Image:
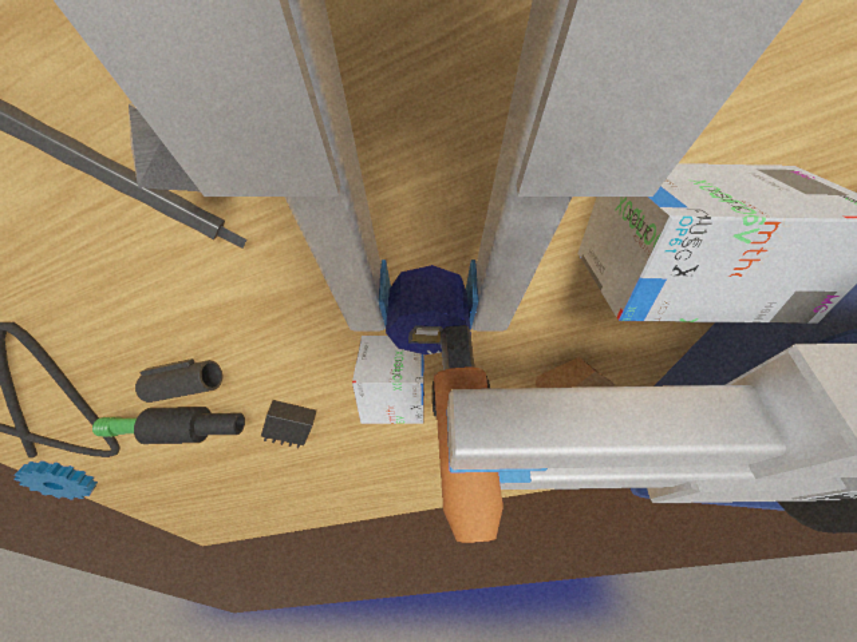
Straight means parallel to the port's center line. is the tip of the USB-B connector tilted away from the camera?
no

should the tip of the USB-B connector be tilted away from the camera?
yes

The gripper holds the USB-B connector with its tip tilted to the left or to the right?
The tip is tilted to the left.

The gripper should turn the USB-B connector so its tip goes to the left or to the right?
So the tip goes to the right.

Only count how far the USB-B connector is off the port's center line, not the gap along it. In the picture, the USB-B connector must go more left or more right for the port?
More left

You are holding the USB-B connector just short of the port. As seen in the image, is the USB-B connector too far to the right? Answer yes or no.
Yes

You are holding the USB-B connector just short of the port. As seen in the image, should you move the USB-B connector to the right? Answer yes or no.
No

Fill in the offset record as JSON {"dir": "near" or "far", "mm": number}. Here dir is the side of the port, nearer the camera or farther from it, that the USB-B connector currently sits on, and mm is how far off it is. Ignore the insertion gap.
{"dir": "near", "mm": 6.6}

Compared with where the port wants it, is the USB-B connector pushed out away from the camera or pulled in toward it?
Pulled in
